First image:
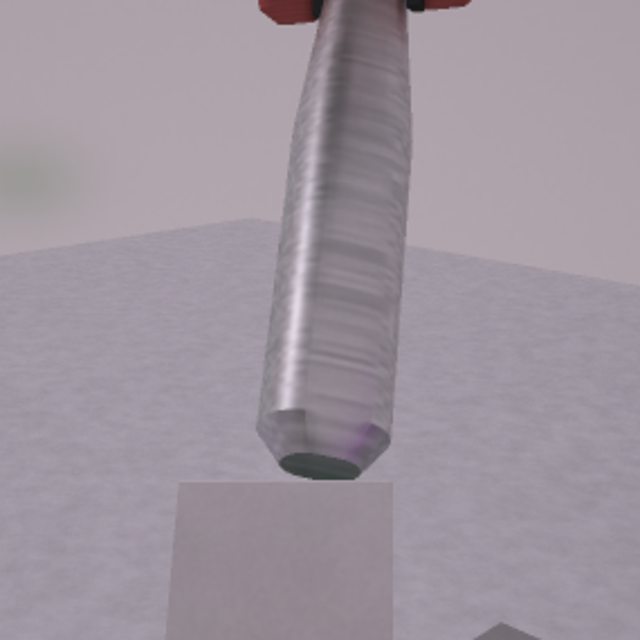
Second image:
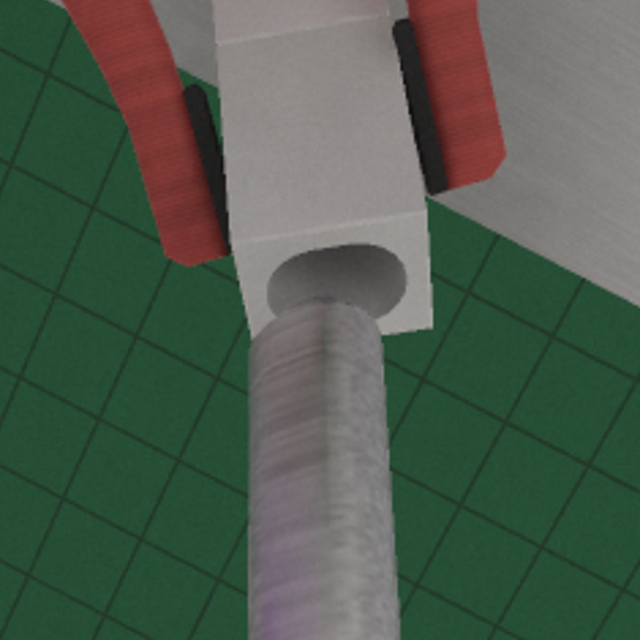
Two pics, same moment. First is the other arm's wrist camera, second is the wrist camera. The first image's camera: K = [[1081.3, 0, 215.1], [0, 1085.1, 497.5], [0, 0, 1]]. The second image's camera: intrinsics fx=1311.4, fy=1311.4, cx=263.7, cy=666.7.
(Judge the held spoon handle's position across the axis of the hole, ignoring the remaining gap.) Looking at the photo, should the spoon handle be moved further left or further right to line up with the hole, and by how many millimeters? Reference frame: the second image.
Further right, 3.0 mm

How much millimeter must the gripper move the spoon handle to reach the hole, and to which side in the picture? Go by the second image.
3.0 mm to the right
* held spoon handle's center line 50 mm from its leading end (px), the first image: (354, 113)
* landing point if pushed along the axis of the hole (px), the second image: (310, 289)
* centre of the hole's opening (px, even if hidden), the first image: (291, 512)
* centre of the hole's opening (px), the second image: (336, 288)
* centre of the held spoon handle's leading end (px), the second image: (314, 321)

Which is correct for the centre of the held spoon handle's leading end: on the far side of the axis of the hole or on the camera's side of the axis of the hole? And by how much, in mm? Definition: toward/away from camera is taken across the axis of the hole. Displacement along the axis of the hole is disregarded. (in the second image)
camera's side, 0.4 mm
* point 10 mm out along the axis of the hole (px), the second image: (344, 351)
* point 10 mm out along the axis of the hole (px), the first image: (295, 430)
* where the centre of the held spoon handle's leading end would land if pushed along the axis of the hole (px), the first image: (318, 510)
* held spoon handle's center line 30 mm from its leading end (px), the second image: (320, 532)

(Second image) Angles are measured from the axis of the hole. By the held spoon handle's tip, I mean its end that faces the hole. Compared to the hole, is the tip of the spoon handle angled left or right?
Right.

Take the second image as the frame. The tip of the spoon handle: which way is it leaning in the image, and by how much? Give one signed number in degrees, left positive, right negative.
-3.5°

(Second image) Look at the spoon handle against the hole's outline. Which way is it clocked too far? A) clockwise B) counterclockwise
B

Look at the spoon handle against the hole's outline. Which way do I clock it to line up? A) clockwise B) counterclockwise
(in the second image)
A
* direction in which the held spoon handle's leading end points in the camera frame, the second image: [0.00, -0.86, 0.51]
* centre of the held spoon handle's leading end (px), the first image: (320, 468)

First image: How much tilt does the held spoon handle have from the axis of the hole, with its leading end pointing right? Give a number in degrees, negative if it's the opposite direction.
-3.5

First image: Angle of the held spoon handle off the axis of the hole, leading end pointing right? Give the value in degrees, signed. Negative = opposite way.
-3.5

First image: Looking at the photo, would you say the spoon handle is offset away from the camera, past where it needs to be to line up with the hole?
No
